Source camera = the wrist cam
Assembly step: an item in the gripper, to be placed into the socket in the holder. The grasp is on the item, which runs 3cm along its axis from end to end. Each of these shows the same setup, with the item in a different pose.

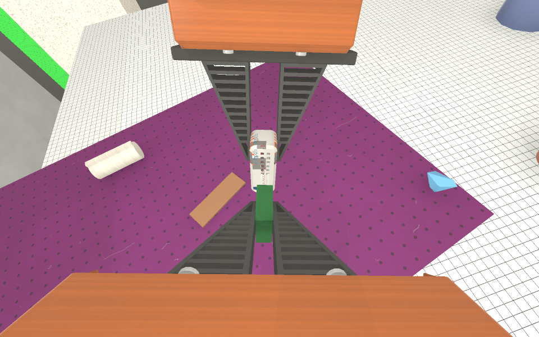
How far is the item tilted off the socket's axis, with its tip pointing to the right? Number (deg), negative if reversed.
0

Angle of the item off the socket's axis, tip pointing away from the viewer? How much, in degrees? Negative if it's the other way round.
0

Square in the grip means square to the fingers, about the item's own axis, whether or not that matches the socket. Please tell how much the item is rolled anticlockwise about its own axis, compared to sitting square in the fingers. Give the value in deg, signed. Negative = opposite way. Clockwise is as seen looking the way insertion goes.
0

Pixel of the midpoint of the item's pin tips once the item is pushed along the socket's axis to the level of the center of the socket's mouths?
[265, 164]

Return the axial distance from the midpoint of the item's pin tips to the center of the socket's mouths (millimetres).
16 mm

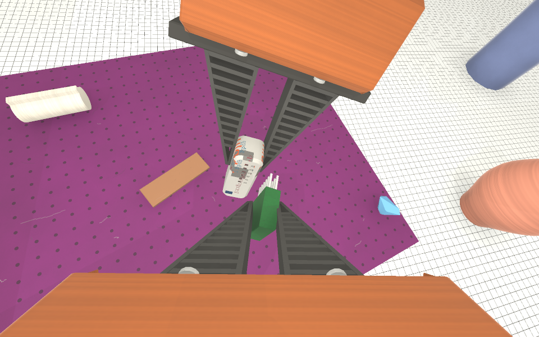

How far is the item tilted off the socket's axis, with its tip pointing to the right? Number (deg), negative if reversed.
+6

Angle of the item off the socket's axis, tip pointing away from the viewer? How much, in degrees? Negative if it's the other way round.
-4

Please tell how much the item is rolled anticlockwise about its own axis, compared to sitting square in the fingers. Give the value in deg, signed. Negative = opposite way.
-19

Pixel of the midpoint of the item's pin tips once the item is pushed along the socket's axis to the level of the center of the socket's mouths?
[268, 174]

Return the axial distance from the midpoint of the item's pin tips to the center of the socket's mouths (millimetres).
5 mm

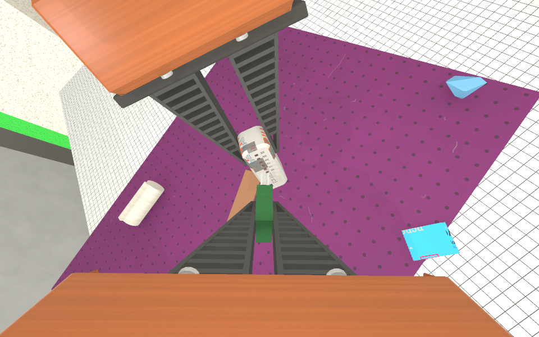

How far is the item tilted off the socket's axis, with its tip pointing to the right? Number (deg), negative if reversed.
+14

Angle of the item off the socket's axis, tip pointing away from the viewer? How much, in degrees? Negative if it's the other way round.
+7

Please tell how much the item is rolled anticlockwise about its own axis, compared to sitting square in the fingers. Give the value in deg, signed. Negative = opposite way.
0

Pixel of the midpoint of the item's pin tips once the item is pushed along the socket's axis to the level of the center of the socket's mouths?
[260, 171]

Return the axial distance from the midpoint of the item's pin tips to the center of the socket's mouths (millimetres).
10 mm

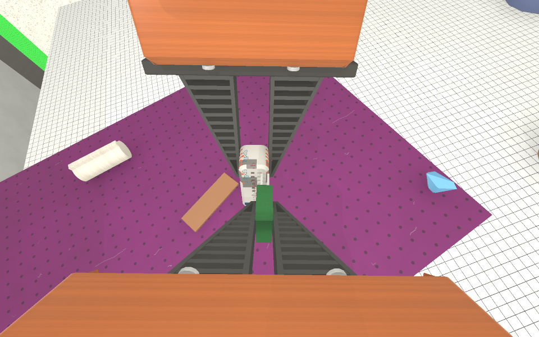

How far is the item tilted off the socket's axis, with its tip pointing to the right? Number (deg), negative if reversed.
+2

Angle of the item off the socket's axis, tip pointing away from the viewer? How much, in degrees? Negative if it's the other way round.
+5

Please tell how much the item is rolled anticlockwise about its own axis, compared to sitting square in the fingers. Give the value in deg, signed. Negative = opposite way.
0

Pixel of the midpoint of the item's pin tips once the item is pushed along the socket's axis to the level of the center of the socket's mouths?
[264, 182]

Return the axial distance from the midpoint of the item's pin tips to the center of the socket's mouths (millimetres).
1 mm

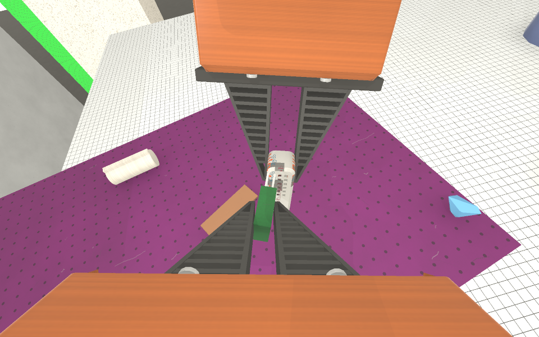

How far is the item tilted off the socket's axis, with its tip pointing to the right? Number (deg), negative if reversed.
+5

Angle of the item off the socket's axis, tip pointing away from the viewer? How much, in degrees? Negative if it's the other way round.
-10

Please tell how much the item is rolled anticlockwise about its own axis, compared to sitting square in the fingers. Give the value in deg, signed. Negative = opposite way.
-2

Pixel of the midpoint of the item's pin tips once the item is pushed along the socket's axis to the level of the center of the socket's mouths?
[270, 175]

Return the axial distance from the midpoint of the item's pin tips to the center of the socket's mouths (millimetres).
6 mm

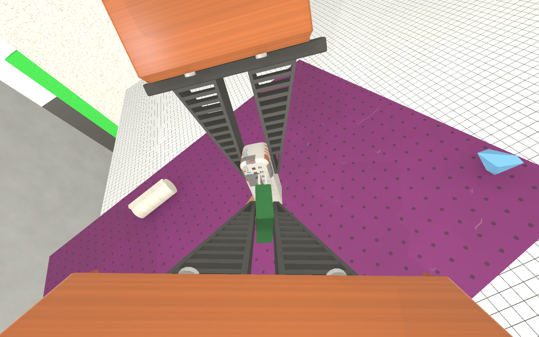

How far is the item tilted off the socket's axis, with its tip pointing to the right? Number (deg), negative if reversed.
-5

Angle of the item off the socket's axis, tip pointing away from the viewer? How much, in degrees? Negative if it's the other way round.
0

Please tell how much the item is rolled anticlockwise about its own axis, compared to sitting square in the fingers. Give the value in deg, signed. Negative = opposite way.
0

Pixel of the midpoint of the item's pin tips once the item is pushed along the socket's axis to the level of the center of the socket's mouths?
[262, 181]

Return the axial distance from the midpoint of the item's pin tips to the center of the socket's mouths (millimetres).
3 mm
